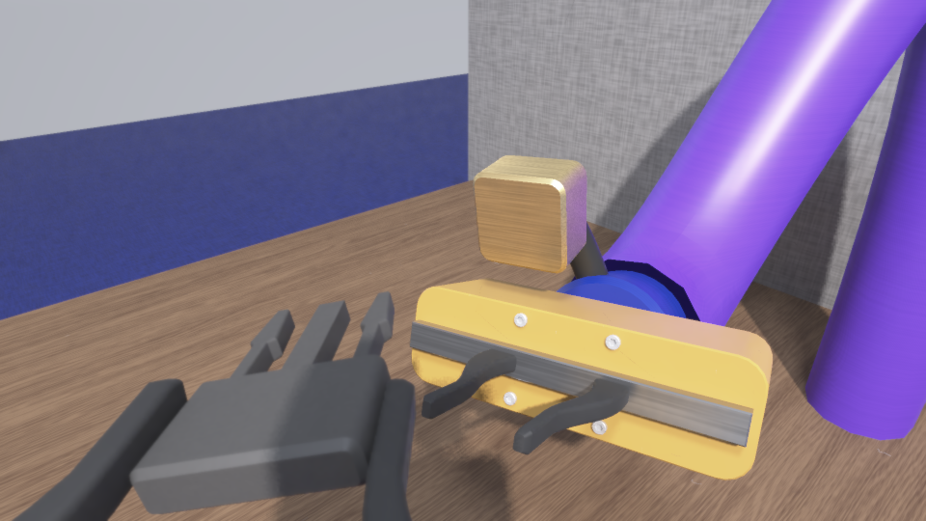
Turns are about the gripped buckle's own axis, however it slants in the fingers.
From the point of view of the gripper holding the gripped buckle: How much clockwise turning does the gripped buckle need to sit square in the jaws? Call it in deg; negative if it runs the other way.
12

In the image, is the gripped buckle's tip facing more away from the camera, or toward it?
away

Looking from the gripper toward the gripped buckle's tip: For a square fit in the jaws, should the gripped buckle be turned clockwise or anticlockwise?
clockwise
